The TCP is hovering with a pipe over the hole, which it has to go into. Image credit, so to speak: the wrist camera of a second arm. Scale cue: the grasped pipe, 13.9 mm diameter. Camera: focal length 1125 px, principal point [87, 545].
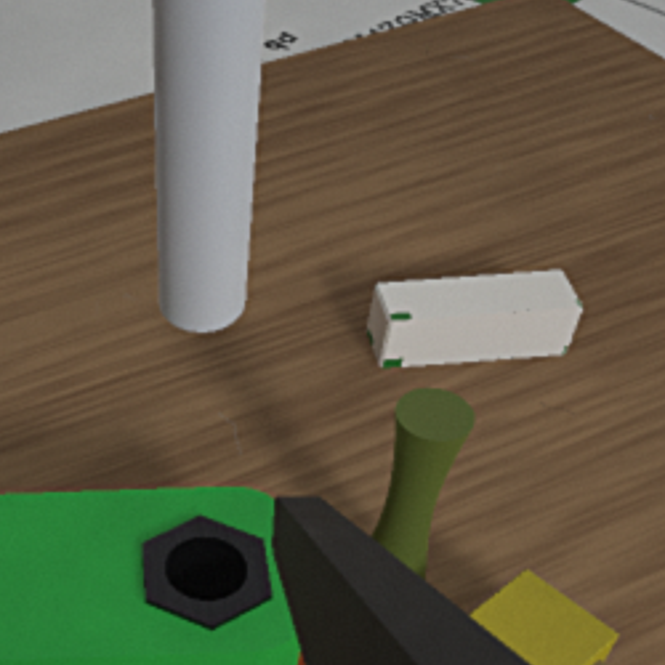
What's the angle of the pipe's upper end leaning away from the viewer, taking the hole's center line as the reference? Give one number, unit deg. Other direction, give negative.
-8
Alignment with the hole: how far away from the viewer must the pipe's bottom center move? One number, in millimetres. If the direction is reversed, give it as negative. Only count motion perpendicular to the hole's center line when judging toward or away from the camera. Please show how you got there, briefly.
Bottom at [201, 300], hole at [205, 568]
Gap along the axis ≈ 72.5 mm
Pushed straight in, it lands at [185, 580]
Its miss has a component of 13.5 px toward the viewer
Scale that way ≈ 3.69 px/mm
Offset = 13.5 / 3.69 = 3.7 mm
Answer: +3.7
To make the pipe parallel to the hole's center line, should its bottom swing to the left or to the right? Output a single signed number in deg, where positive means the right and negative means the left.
-1
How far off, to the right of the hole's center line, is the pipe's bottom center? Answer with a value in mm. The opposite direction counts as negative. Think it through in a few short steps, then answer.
Bottom at [201, 300], hole at [205, 568]
Gap along the axis ≈ 72.5 mm
Pushed straight in, it lands at [185, 580]
Its miss has a component of 19.4 px to the left
Scale that way ≈ 4.76 px/mm
Offset = 19.4 / 4.76 = 4.1 mm
Answer: -4.1
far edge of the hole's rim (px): [207, 536]
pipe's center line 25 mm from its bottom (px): [204, 173]
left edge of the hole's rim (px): [164, 565]
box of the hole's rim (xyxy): [164, 536, 247, 601]
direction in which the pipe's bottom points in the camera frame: [0.07, 0.54, 0.84]
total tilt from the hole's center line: 8 degrees
